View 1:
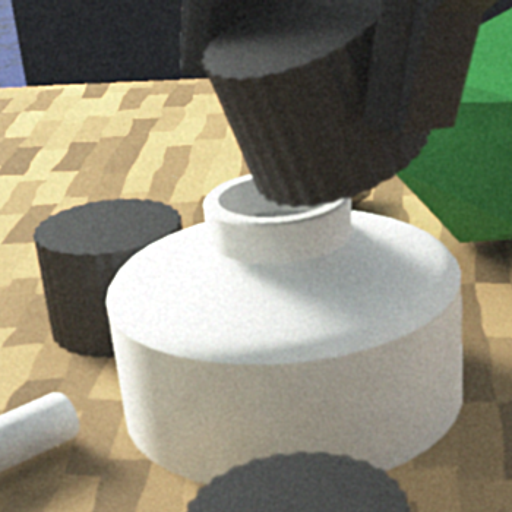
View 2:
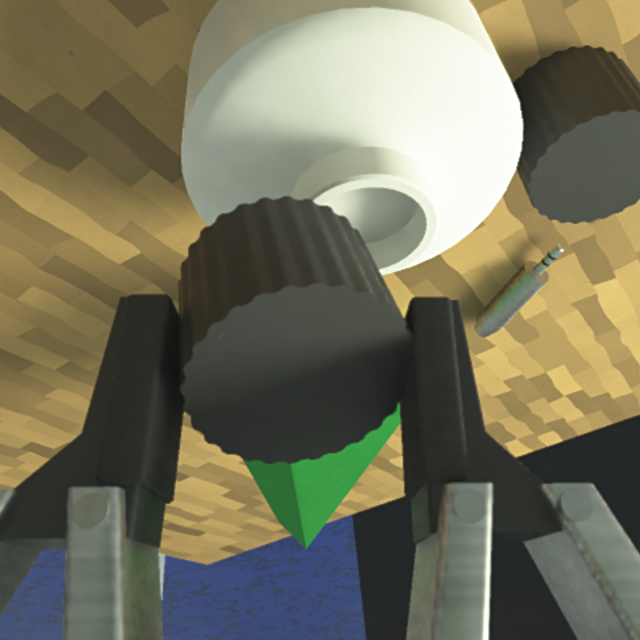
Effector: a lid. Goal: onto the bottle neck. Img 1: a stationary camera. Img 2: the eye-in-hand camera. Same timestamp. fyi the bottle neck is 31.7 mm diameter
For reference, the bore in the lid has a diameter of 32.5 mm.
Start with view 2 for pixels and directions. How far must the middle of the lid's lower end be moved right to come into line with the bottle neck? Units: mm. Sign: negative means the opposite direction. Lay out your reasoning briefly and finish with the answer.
Leading end at (278, 282), bottle neck at (366, 232)
Gap along the axis ≈ 12.8 mm
Pushed straight on, it lands at (275, 235)
Its miss has a component of 90.8 px left
Scale that way ≈ 4.74 px/mm
Offset = 90.8 / 4.74 = 19.2 mm
Final answer: 19.2
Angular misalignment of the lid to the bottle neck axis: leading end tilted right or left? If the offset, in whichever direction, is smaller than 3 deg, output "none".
left
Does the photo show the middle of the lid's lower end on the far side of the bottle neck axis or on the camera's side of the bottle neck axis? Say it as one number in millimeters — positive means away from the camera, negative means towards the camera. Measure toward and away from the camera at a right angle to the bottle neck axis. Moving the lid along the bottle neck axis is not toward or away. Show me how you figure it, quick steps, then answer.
View 2: leading end at (278, 282), bottle neck at (366, 232)
View 1: leading end at (342, 153), bottle neck at (277, 195)
Let g be the gap along the axis, d the offset away from view 2's camera, and s the offset to the right in view 2
s ≈ -19.2 mm
In view 2 it looks 6.5 mm out along the axis: 0.73 g + 0.68 d + 0.07 s = 6.5
In view 1 it looks 13.9 mm across the axis (right is positive): 0.6 d - 0.8 s = 13.9
Solving: g = 13.0 mm, d = -2.4 mm
Final answer: -2.4
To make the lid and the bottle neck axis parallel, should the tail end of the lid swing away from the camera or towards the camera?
away
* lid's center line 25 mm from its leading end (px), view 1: (300, 43)
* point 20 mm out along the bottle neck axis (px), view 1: (269, 105)
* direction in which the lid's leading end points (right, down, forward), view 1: [0.32, 0.75, 0.58]
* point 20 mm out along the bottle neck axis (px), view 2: (380, 307)
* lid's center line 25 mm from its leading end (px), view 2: (300, 367)
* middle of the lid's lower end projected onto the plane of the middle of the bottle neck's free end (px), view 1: (345, 212)
